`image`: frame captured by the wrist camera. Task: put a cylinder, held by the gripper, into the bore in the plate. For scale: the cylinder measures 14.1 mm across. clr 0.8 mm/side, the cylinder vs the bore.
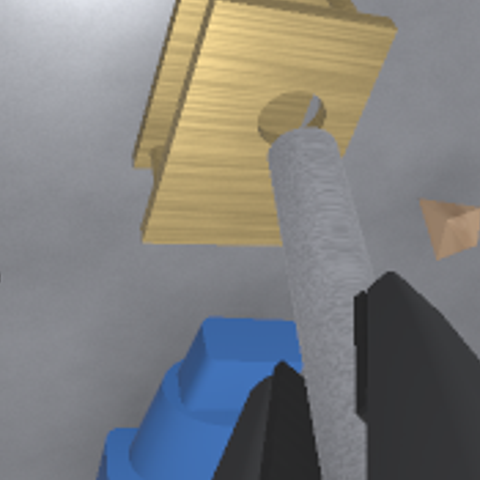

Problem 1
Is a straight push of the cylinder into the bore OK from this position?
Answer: No. Tilt the cylinder's rear end 6° to the right, pivoting on its leading end. Shift the cylinder 6 mm further from the camera. Then guide it straight in.
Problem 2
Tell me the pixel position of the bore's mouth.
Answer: (292, 119)
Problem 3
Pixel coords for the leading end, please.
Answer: (301, 147)
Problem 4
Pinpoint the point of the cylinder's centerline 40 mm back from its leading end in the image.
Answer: (341, 323)
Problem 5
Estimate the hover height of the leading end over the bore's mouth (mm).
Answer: 16 mm
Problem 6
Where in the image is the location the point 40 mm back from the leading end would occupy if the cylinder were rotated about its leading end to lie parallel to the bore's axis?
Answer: (365, 310)
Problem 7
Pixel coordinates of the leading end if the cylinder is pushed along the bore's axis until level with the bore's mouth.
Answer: (283, 100)
